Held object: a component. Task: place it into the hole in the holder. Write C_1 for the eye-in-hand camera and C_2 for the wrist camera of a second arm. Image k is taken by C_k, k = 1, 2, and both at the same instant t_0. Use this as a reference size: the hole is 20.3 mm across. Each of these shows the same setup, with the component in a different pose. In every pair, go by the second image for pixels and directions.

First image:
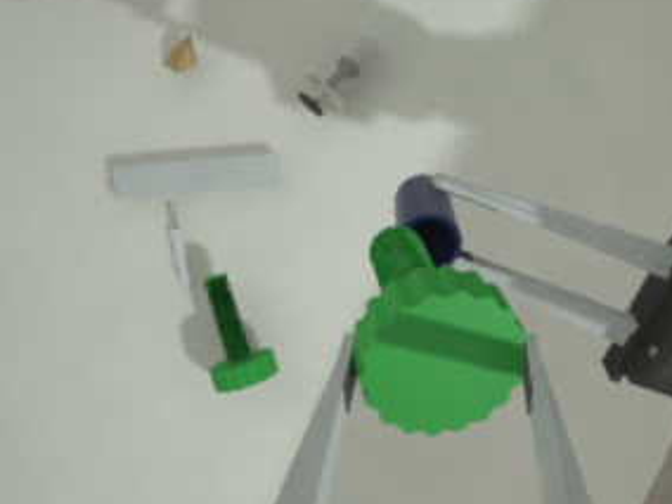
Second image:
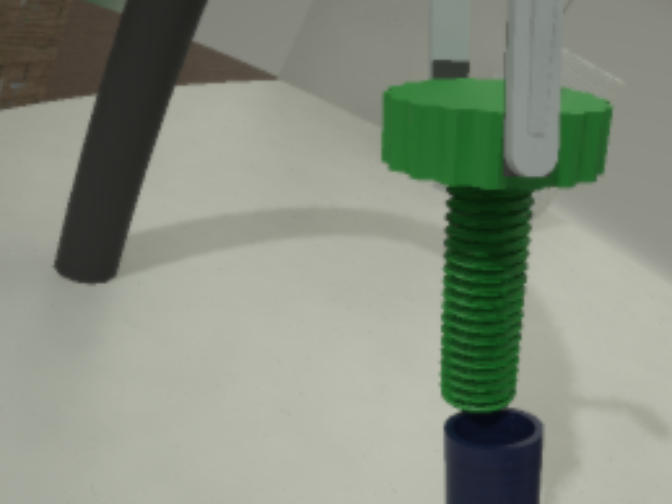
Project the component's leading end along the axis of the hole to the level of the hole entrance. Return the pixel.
[477, 405]

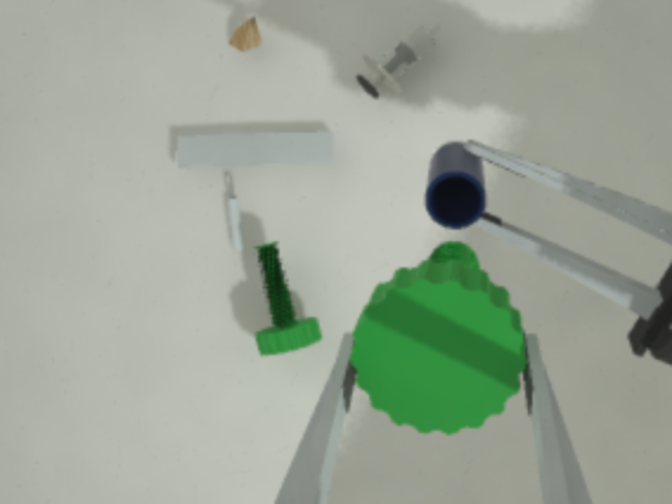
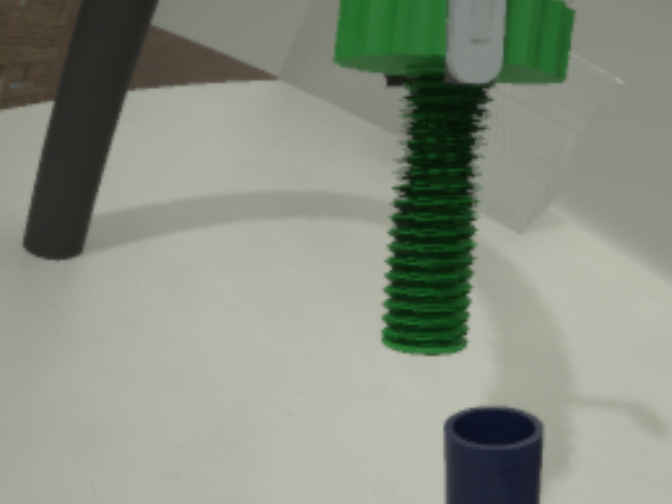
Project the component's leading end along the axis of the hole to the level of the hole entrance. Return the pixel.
[425, 436]

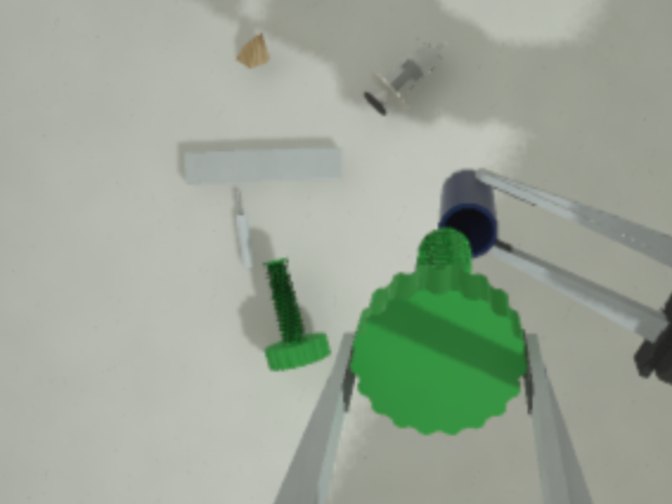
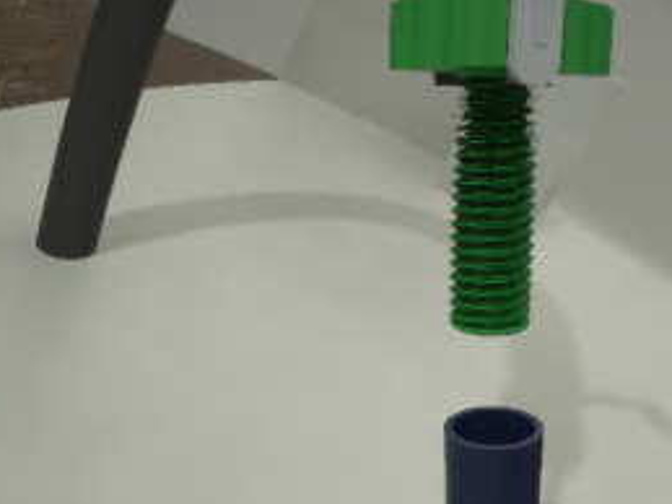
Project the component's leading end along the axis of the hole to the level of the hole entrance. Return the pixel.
[487, 411]
